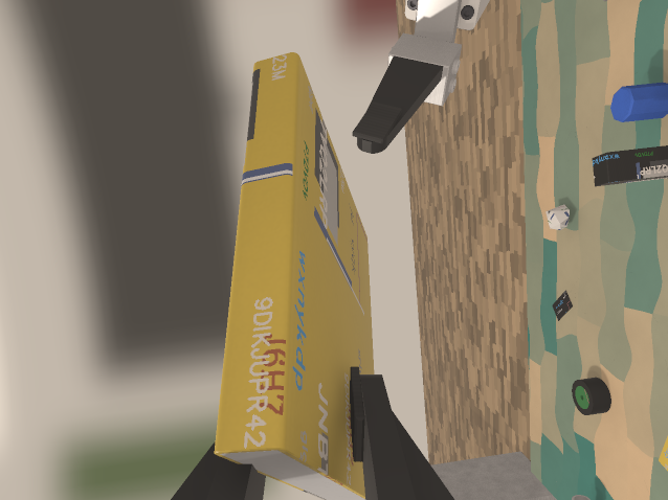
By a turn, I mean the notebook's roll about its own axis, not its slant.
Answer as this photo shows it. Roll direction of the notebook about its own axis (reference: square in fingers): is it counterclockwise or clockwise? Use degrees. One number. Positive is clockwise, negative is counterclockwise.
-16.4
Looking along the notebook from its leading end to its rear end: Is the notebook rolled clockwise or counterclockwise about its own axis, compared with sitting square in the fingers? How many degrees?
16.4° clockwise
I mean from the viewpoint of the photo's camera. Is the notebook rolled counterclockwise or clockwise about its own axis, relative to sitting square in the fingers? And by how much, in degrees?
16.4° counterclockwise
